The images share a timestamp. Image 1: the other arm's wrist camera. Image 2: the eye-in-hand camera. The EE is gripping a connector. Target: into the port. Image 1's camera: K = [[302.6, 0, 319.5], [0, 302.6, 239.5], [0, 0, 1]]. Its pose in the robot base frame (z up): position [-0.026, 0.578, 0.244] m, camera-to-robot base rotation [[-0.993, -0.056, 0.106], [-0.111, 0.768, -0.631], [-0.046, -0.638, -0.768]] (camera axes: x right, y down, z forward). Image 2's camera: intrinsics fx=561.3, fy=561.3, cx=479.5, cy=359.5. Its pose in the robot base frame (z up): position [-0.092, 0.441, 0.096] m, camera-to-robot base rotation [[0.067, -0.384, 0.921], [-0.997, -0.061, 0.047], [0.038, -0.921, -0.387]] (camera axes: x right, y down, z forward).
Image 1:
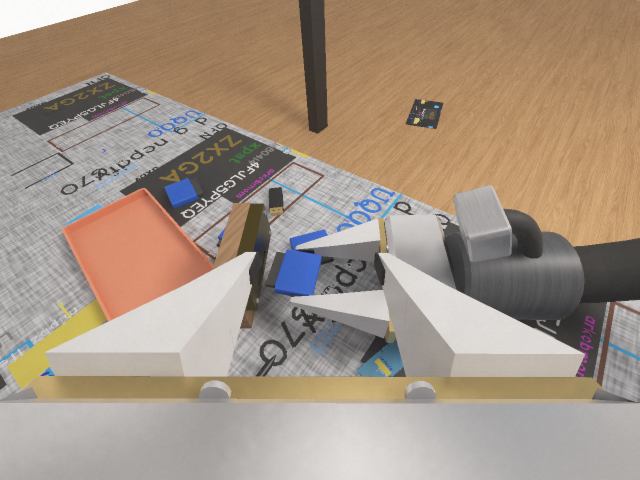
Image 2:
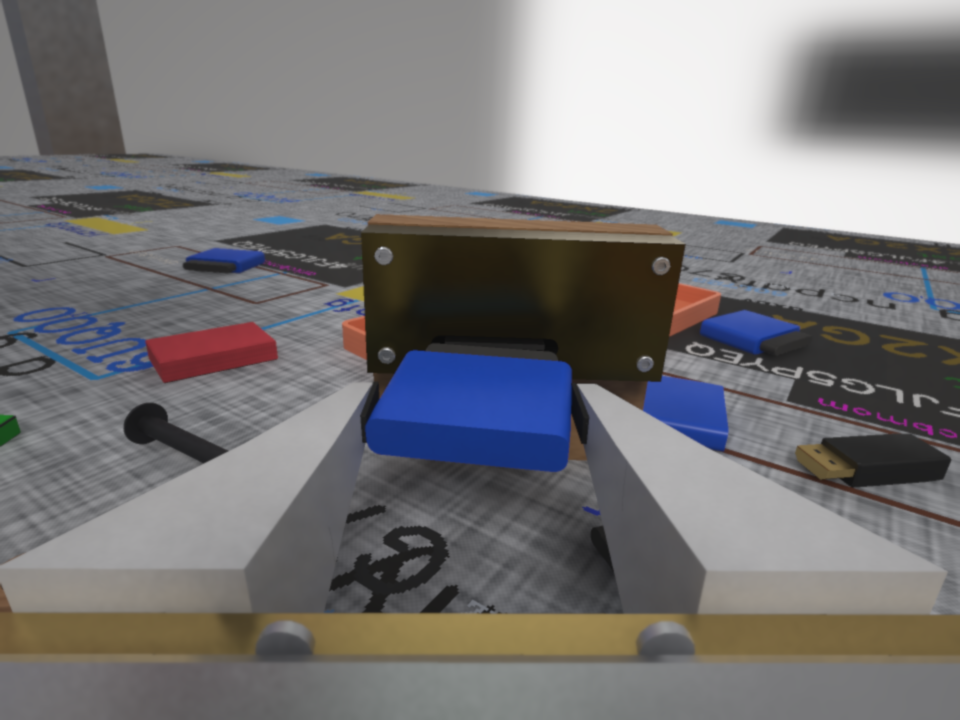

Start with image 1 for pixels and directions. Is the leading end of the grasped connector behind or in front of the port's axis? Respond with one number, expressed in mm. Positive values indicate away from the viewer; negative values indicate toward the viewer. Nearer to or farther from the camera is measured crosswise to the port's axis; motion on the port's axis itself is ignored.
-1.3

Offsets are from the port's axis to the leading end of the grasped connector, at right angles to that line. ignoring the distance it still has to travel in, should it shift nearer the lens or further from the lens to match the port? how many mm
further from the lens, 1.3 mm

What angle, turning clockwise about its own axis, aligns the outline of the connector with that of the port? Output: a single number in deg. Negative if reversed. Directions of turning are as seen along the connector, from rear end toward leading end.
1

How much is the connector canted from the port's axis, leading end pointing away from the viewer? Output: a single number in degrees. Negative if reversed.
1
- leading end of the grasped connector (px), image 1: (271, 268)
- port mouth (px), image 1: (261, 267)
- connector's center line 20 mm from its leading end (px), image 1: (295, 272)
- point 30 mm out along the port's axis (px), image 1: (298, 267)
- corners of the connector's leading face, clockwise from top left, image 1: (276, 250), (277, 254), (265, 287), (265, 284)
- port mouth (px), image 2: (494, 347)
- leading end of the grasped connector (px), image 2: (491, 356)
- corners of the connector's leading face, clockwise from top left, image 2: (427, 342), (557, 351), (555, 370), (428, 360)
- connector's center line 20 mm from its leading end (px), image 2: (479, 397)
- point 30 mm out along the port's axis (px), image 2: (499, 398)
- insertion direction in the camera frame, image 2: [-0.01, -0.39, 0.92]
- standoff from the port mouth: 8.2 mm
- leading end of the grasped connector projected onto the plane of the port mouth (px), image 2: (490, 344)
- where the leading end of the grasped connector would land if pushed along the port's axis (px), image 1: (261, 268)
